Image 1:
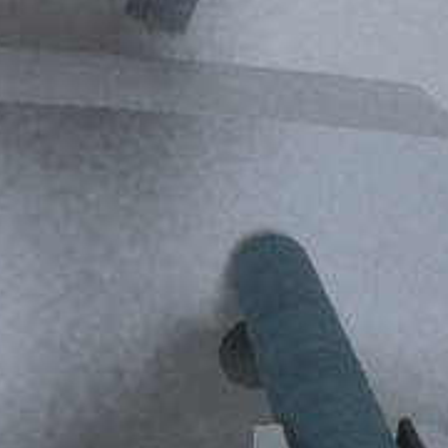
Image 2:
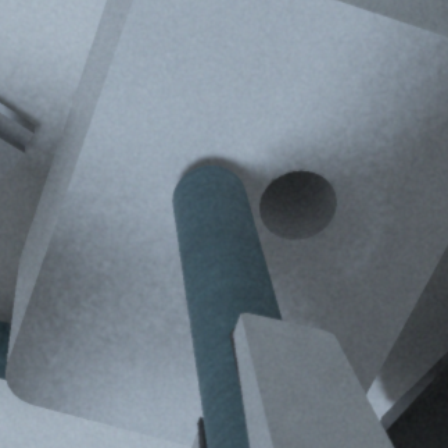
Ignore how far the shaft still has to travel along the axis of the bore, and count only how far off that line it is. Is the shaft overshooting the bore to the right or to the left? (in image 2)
left

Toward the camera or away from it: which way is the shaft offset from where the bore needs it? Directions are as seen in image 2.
Toward

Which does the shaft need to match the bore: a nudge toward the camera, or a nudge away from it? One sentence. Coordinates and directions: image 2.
It needs a nudge away from the camera.

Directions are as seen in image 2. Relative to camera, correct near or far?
Far
